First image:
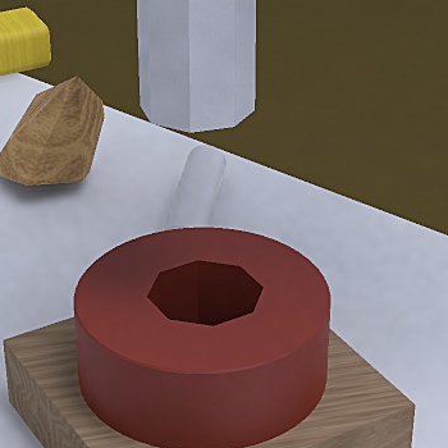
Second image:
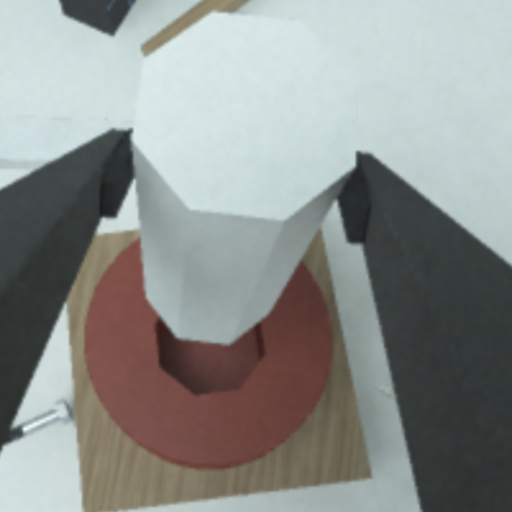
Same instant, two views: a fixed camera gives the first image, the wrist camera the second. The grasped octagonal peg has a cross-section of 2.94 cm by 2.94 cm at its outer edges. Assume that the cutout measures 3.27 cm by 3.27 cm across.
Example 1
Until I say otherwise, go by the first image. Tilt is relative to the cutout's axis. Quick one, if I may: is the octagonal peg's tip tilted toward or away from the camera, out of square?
Toward
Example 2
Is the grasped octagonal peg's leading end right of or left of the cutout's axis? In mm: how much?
left, 1.9 mm
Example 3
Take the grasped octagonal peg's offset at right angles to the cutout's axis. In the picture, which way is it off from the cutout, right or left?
left
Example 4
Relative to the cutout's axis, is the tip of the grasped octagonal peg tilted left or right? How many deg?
0°
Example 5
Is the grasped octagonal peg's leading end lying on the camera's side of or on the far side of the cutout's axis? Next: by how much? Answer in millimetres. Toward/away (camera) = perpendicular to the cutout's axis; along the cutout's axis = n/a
camera's side, 1.1 mm
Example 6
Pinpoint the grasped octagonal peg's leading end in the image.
(197, 107)
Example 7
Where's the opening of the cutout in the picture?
(205, 292)
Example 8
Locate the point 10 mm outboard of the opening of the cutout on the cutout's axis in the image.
(205, 264)
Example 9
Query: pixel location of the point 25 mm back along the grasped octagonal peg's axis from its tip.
(196, 21)
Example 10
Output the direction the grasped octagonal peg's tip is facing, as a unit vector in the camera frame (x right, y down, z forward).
[0.01, 0.85, 0.53]
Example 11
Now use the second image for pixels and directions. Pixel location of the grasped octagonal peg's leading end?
(209, 280)
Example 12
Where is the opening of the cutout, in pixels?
(209, 338)
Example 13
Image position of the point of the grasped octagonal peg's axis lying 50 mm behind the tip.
(224, 214)
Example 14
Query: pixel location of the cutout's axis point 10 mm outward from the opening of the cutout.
(209, 332)
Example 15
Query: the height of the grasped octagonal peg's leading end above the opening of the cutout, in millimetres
62.3 mm
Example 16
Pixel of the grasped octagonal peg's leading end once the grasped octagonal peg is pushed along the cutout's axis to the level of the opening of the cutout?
(208, 331)
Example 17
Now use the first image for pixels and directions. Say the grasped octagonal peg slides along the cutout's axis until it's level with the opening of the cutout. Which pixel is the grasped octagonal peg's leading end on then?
(199, 294)
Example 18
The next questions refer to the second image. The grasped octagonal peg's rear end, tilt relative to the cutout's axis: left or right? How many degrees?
right, 3°
